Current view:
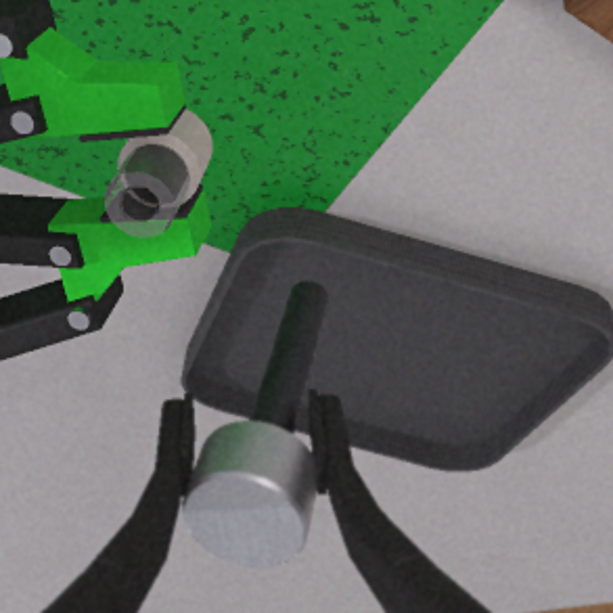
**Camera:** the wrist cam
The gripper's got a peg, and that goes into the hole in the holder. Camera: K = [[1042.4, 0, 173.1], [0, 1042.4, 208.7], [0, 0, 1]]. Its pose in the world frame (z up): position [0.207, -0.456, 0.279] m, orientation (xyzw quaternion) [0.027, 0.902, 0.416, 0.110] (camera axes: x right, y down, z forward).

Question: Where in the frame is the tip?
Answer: (309, 297)
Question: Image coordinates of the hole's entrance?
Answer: (139, 205)
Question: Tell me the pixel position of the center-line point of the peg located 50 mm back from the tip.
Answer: (245, 515)
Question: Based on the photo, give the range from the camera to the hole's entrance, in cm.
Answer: 18.4 cm
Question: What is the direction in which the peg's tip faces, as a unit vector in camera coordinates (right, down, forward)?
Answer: [0.27, -0.48, 0.84]
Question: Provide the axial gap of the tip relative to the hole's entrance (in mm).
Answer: 10.4 mm
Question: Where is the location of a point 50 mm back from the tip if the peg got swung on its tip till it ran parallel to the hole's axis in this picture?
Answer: (267, 508)
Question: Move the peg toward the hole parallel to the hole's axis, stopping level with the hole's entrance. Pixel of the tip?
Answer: (315, 266)
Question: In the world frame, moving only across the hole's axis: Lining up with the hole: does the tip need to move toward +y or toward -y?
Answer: -y
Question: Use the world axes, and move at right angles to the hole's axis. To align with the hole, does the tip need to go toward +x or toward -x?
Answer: +x
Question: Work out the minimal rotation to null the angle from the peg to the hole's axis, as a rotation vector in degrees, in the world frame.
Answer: [2, -3, -1]
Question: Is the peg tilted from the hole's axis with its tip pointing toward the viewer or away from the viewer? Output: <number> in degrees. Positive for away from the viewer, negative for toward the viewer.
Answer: -3
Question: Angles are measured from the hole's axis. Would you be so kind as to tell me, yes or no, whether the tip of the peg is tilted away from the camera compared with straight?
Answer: No
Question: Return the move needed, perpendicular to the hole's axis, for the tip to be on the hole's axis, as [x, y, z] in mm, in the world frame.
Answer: [30.8, -9.7, -4.0]
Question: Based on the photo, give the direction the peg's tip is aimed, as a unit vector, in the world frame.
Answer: [-0.06, 0.35, -0.94]
